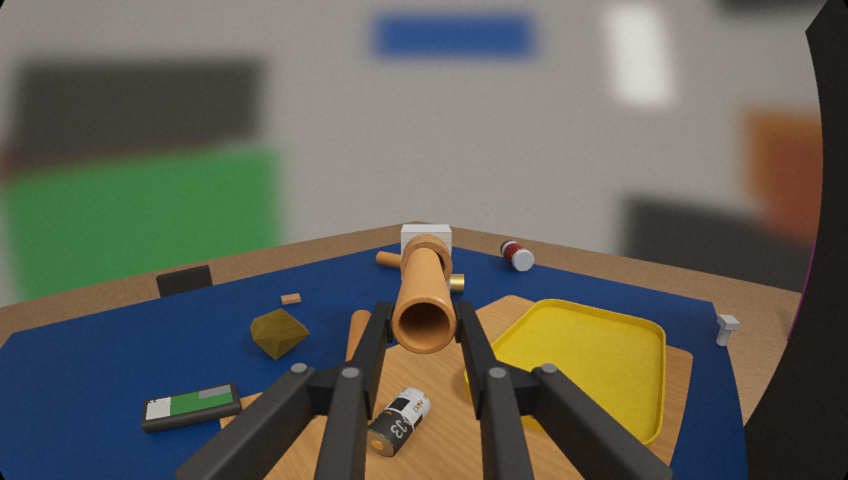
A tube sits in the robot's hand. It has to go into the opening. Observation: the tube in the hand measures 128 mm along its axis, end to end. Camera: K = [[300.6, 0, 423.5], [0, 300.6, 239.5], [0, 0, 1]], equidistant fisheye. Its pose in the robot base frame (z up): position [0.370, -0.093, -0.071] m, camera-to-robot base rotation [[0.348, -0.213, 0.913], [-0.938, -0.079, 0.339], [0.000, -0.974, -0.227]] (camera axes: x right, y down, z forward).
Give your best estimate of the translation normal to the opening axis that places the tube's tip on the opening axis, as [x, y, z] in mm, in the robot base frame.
[0.8, -2.1, -6.0]
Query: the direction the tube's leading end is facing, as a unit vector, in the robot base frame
[0.93, 0.35, -0.11]
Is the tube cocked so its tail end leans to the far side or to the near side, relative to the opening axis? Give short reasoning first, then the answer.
If it were straight, the tube would be seen about 18° from end-on
It's seen about 11° from end-on
Its tail end leans 18 - 11 = 7° to the near side, so its leading end points to the far side
Answer: Near side
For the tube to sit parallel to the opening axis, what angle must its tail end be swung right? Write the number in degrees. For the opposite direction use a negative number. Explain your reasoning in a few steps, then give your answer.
Leading end at (423, 263)
50 mm back along its center line: (423, 278)
If it were straight, that would be at (423, 286)
The difference has a component of 0.2 px right
At about 1.56 px/mm, that's 0.2 / 1.56 = 0.1 mm
Its tail end leans asin(0.1 / 50) = 0° that way
Answer: 0
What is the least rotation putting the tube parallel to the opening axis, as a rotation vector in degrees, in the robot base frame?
[2, -6, 0]
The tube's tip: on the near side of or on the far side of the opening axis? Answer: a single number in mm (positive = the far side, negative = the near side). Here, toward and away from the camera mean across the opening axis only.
-6.0
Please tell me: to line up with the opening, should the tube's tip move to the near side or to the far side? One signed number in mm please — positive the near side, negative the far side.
-6.0
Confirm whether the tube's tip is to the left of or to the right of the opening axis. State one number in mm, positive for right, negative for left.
-2.1
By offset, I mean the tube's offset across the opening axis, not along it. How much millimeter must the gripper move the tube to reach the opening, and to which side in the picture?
2.1 mm to the right
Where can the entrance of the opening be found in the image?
(426, 267)
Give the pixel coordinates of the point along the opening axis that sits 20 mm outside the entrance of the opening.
(426, 275)
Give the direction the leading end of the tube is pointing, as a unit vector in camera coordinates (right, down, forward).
[0.00, -0.11, 0.99]
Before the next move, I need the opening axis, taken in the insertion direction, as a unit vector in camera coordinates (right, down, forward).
[0.00, -0.23, 0.97]
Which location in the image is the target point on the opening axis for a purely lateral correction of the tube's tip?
(426, 270)
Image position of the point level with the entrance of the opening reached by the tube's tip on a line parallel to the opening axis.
(423, 260)
